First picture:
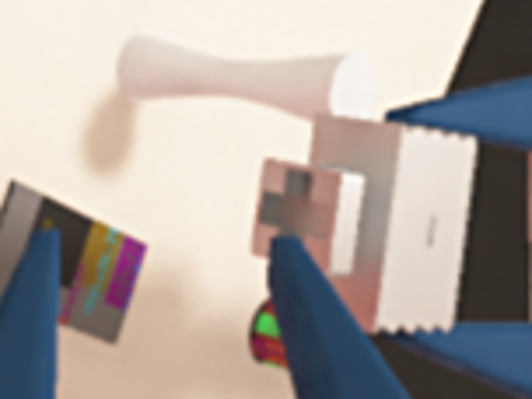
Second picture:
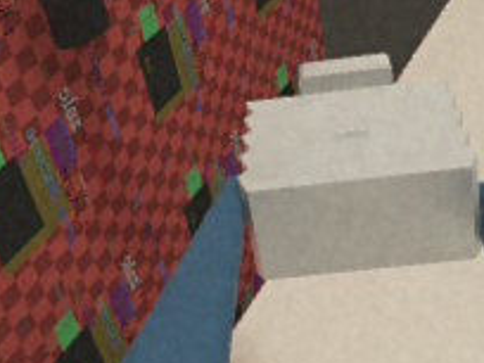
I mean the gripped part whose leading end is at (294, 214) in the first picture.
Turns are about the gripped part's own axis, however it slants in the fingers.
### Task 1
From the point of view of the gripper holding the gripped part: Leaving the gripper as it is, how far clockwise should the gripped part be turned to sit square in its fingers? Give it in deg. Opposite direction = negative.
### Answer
9
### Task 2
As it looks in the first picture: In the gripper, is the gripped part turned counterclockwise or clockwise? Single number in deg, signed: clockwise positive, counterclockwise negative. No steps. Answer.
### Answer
9
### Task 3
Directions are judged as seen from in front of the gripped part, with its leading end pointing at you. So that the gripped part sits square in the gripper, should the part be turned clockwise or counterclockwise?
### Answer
Counterclockwise
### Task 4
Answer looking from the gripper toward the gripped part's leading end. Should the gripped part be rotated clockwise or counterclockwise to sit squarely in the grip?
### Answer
Clockwise
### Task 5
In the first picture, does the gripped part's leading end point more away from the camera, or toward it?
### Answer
Toward
